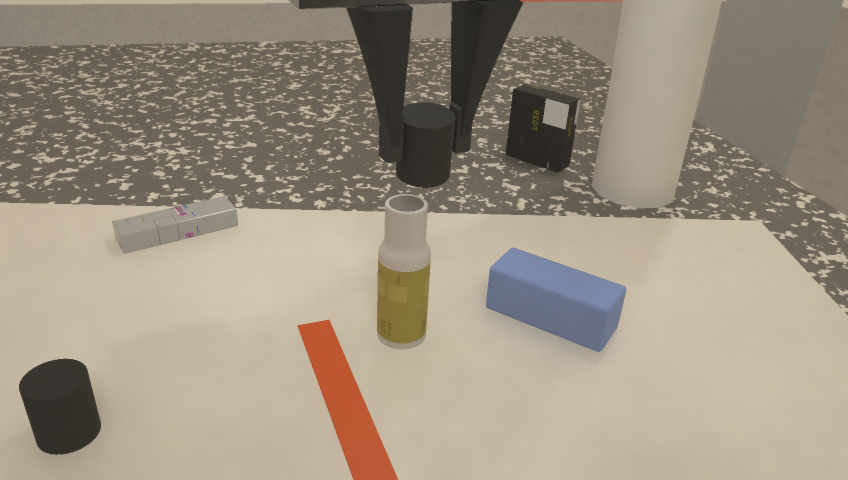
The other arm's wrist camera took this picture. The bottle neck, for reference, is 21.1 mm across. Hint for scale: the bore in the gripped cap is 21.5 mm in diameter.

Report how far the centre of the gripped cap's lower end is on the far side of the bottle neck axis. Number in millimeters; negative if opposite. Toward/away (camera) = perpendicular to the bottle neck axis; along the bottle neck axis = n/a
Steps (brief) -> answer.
Leading end at x=422, y=173, bottle neck at x=406, y=203
Gap along the axis ≈ 14.2 mm
Pushed straight on, it lands at x=421, y=199
Its miss has a component of 4.6 px farther from the camera
Scale that way ≈ 0.93 px/mm
Offset = 4.6 / 0.93 = 4.9 mm
Final answer: 4.9

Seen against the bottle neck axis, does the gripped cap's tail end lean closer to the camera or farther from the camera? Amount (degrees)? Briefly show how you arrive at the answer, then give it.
If it were straight, the gripped cap would be seen about 65° from end-on
It's seen about 58° from end-on
Its tail end leans 65 - 58 = 7° closer to the camera, so its leading end points farther from the camera
Final answer: 7 degrees closer

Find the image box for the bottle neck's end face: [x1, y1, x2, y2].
[386, 194, 427, 213]

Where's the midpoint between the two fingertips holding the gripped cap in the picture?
x=425, y=153

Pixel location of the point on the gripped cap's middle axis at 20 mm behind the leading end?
x=425, y=137

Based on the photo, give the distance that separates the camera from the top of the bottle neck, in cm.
34.7 cm

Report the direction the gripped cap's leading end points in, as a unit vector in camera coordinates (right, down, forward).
[-0.06, 0.79, 0.60]

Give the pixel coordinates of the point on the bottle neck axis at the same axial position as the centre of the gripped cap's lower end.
x=407, y=177

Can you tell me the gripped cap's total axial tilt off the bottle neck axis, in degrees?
7
